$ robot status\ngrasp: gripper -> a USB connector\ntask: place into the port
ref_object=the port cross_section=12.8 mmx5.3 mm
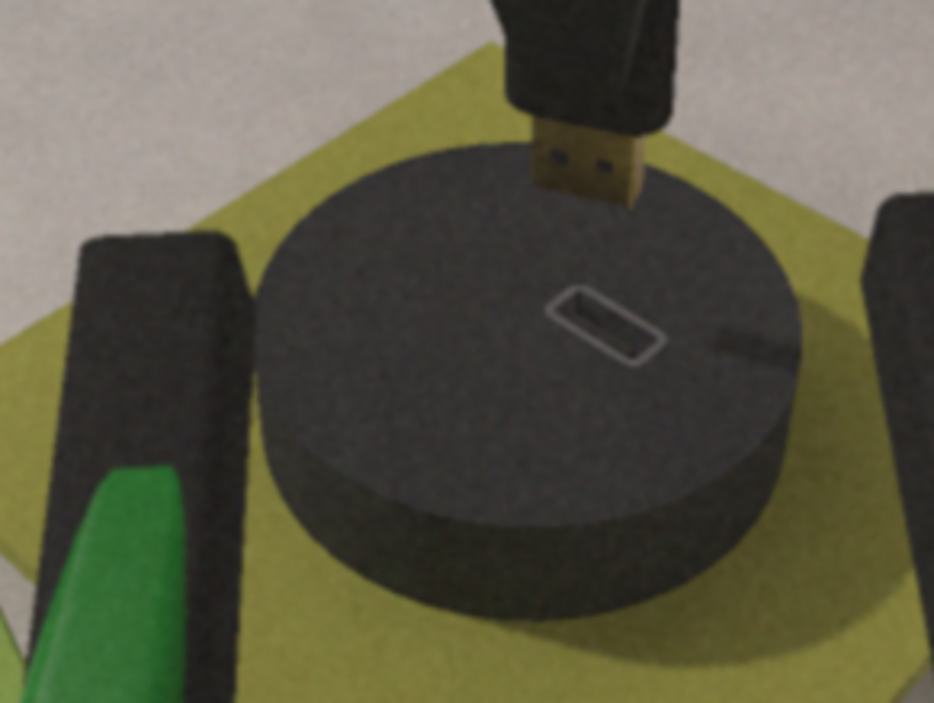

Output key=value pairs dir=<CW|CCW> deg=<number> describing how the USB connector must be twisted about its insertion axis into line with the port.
dir=CW deg=22

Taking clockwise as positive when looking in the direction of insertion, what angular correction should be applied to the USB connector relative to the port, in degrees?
22°

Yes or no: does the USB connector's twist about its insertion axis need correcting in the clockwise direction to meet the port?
Yes

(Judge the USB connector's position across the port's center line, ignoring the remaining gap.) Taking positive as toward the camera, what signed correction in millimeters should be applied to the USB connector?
+2.3 mm

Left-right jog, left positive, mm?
-3.3 mm

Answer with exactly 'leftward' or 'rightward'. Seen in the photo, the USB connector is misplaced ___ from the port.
leftward

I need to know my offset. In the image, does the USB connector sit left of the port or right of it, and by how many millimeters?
Left of it, 3.3 mm
